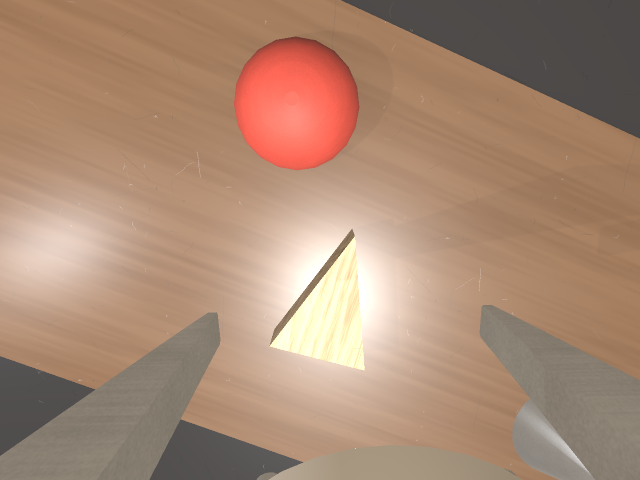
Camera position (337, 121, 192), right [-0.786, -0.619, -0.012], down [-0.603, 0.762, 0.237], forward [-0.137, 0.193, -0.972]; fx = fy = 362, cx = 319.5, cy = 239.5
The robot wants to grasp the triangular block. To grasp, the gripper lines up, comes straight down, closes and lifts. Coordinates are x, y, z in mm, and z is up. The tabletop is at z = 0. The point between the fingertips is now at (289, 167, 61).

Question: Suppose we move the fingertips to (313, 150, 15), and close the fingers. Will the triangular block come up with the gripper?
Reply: Yes

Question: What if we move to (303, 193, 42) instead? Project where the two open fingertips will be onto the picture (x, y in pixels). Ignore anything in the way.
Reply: (172, 331) and (398, 325)

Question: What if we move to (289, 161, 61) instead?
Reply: (228, 315) and (492, 308)
